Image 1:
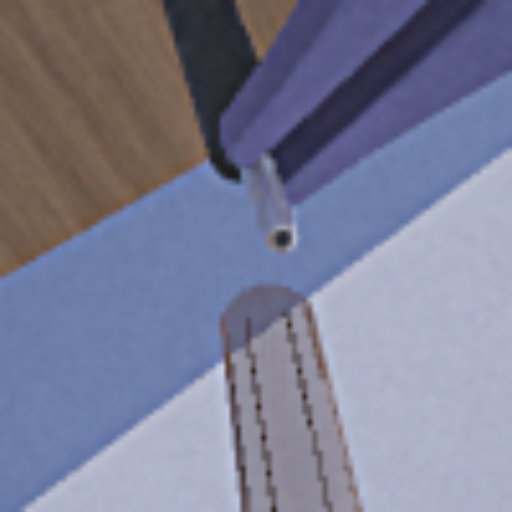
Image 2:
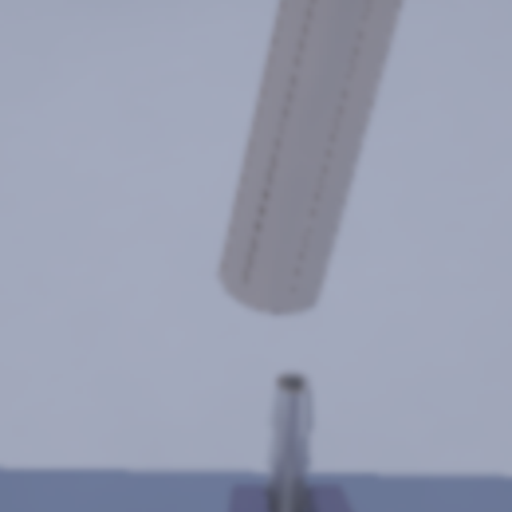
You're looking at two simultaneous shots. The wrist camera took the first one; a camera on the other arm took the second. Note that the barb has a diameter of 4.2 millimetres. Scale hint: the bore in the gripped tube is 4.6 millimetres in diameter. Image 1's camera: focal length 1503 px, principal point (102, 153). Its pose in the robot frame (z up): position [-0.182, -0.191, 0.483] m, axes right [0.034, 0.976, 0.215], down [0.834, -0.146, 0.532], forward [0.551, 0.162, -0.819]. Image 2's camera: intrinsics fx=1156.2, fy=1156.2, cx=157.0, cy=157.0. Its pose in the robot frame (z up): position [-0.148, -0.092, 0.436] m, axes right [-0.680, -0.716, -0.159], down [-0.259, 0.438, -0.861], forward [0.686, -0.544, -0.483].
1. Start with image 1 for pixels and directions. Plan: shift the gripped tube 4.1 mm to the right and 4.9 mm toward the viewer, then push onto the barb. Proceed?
Not yet. Tilt the gripped tube's tail end 3 degrees to the right and 9 degrees away from the viewer, pivoting on its leading end. Then make that move, and guide it straight on.
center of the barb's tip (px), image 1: (282, 239)
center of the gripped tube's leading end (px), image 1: (268, 325)
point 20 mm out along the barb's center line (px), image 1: (323, 353)
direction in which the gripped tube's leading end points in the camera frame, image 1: [0.02, -0.35, 0.93]
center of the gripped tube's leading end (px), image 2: (268, 284)
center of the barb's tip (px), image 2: (293, 382)
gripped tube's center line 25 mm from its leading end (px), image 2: (330, 42)
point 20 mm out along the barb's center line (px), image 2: (307, 192)
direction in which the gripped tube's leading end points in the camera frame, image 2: [-0.16, 0.86, 0.49]
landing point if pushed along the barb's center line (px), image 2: (265, 342)
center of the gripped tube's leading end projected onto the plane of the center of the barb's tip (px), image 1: (256, 289)
